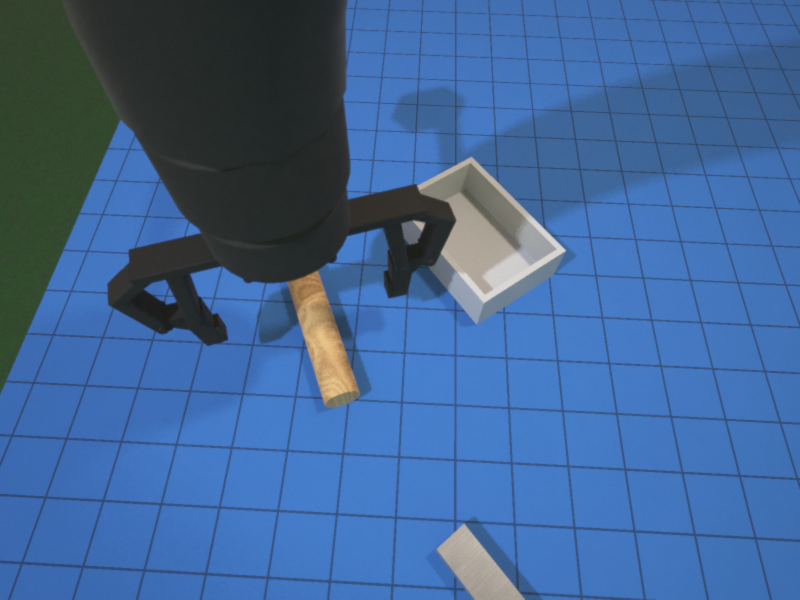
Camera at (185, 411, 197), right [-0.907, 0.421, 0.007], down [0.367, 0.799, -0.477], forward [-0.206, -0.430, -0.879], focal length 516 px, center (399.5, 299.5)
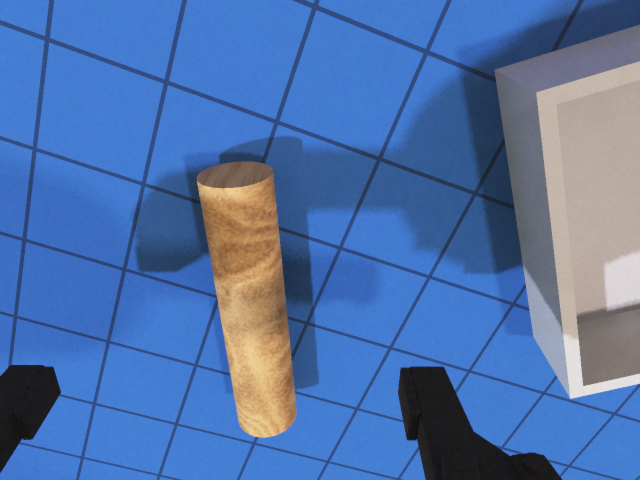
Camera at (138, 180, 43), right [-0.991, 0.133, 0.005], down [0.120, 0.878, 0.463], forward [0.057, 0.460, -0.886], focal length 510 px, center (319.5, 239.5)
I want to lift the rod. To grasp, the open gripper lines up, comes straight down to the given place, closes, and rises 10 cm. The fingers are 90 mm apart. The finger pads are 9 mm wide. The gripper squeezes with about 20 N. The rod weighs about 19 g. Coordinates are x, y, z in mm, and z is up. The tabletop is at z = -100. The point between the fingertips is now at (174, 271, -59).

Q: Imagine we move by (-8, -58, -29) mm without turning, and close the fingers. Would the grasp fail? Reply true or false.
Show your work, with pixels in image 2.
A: Open fingertips: (57, 129) and (401, 132)
Their height above the table: 11 mm
Way in: clear.
Between the pads: nothing. They close 7 mm to the side of it.
Answer: true
